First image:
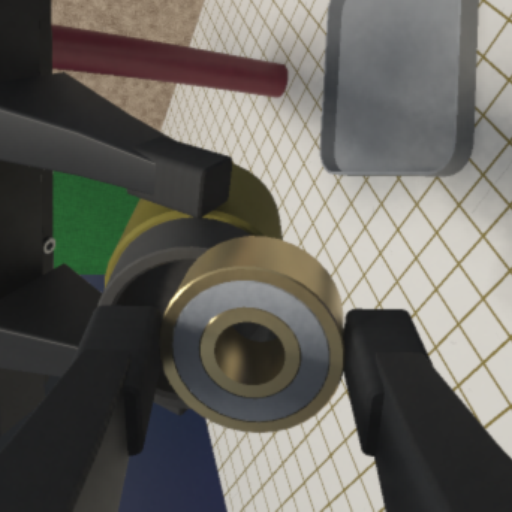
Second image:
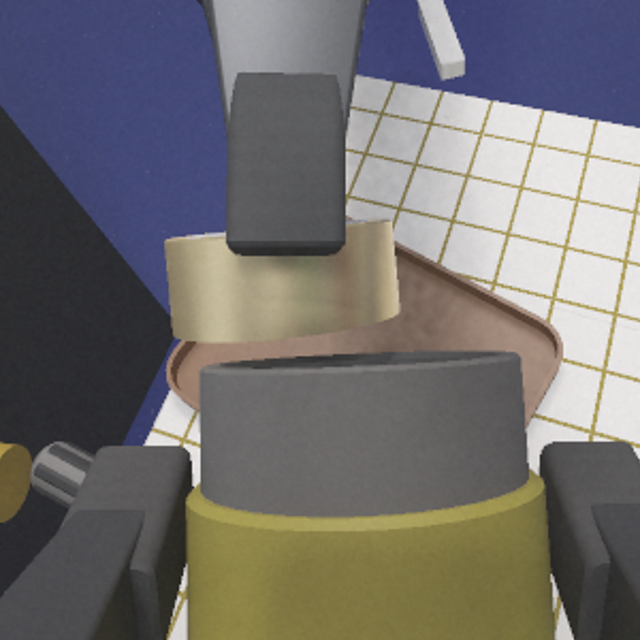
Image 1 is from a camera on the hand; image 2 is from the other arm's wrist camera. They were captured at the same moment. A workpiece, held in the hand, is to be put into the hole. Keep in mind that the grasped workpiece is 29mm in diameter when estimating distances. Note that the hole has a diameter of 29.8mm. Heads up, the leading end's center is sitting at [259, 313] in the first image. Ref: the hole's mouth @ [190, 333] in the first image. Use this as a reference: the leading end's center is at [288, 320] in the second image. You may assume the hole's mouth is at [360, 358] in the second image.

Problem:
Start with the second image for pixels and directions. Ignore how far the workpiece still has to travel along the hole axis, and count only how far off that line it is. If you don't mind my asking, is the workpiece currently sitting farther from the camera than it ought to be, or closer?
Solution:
farther

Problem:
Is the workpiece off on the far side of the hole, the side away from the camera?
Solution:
Yes

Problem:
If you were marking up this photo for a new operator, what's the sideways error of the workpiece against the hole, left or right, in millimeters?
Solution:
Left, 9 mm

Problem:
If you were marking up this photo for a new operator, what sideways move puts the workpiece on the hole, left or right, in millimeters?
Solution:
Right, 9 mm

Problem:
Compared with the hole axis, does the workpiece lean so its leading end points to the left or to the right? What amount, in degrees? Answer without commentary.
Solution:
right, 3°

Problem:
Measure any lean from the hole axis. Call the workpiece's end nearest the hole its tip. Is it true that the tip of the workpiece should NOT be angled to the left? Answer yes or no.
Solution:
no

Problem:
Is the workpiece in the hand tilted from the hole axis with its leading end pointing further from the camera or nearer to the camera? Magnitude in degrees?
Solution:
further, 9°
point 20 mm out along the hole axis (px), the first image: [177, 416]
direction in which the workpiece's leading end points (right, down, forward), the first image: [0.12, -0.24, 0.96]
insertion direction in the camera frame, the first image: [-0.03, -0.31, 0.95]
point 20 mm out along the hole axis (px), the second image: [353, 185]
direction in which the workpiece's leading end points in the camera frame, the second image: [0.09, 1.00, 0.01]
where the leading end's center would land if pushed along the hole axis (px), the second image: [289, 358]
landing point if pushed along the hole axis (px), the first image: [258, 298]
